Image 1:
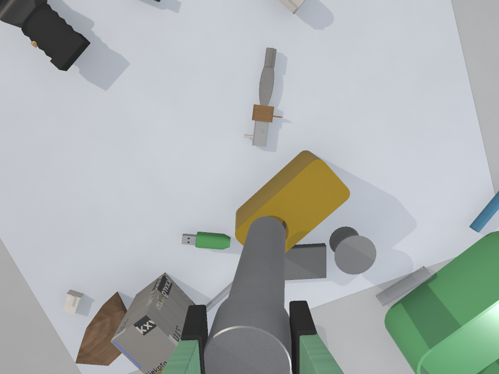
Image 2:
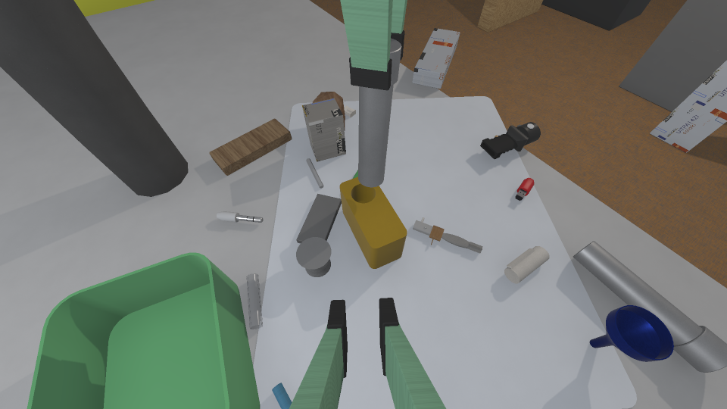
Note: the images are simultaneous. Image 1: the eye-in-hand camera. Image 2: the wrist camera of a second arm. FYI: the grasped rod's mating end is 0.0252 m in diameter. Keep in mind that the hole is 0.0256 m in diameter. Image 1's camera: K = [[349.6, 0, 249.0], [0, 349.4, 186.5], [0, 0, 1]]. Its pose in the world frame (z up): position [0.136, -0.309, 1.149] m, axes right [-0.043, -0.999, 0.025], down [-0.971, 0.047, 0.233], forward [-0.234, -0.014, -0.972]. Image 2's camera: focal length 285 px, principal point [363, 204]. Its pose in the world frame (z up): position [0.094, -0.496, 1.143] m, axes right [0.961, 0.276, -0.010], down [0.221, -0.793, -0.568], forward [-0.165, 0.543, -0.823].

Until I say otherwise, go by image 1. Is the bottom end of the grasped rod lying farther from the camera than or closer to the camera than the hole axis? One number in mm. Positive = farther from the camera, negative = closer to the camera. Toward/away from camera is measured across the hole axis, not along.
-7
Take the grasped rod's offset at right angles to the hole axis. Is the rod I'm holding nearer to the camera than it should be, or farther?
It's nearer than it should be.
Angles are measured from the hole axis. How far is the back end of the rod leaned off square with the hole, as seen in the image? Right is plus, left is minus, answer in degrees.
-7°
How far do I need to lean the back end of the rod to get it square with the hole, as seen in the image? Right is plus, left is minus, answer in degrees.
7°
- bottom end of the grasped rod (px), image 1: [266, 234]
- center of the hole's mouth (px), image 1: [271, 232]
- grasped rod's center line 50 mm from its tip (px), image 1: [261, 268]
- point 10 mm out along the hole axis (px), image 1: [272, 237]
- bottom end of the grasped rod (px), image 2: [371, 178]
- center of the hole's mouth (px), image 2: [363, 193]
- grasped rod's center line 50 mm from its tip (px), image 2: [373, 134]
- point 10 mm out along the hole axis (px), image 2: [363, 187]
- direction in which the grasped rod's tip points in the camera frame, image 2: [-0.02, 0.67, 0.74]
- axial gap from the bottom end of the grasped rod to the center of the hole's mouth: 21 mm
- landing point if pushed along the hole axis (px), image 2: [370, 191]
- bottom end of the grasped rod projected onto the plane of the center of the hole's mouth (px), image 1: [264, 223]
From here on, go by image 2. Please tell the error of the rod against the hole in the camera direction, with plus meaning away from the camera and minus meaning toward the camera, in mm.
+3 mm
